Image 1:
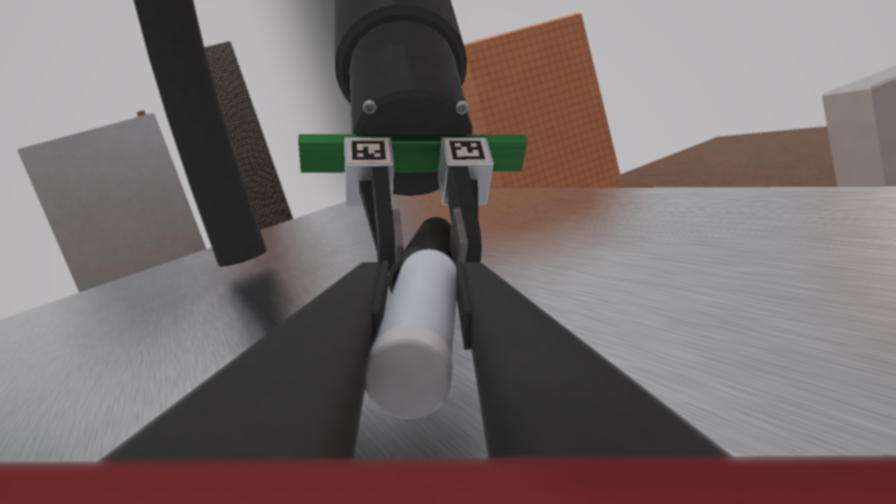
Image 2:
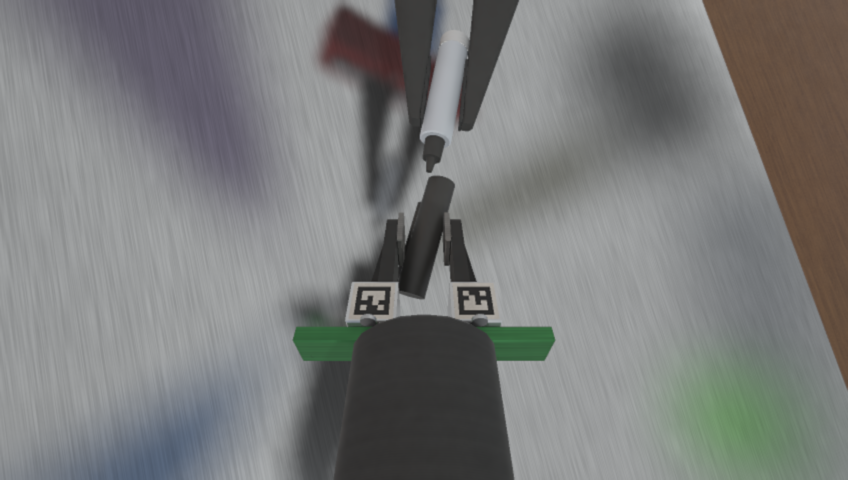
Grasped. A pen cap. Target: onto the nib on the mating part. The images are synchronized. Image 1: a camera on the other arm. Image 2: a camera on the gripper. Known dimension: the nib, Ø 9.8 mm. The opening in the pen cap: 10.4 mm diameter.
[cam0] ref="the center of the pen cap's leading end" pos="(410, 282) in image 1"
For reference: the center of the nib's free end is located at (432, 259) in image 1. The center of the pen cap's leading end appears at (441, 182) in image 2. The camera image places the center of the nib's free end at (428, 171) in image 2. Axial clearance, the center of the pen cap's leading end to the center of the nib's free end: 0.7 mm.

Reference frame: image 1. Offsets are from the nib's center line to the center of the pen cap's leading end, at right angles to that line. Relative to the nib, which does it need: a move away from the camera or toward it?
toward
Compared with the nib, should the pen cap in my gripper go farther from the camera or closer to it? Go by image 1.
It should go closer to the camera.
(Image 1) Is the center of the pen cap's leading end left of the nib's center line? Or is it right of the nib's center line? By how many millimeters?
4.6 mm left
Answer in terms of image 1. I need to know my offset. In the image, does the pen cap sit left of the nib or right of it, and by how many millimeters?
Left of it, 4.6 mm
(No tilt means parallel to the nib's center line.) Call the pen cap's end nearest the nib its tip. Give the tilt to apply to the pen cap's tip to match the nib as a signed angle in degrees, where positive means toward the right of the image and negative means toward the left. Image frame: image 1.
+4.4°
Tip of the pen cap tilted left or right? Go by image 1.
Left
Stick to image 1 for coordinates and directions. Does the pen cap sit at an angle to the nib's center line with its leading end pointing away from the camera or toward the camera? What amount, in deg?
1.3 degrees away
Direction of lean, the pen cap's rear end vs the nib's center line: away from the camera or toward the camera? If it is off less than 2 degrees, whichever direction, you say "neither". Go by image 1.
neither
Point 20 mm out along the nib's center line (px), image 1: (436, 241)
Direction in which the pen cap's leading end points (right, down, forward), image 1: [-0.12, 0.27, -0.96]
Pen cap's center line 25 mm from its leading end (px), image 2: (428, 229)
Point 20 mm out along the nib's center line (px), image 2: (420, 211)
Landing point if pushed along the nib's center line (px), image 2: (441, 180)
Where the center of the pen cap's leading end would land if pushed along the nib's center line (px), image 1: (410, 283)
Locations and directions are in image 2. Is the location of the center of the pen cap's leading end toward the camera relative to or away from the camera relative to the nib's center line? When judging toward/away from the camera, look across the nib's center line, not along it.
Away
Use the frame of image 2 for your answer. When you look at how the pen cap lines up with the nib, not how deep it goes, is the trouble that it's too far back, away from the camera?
Yes
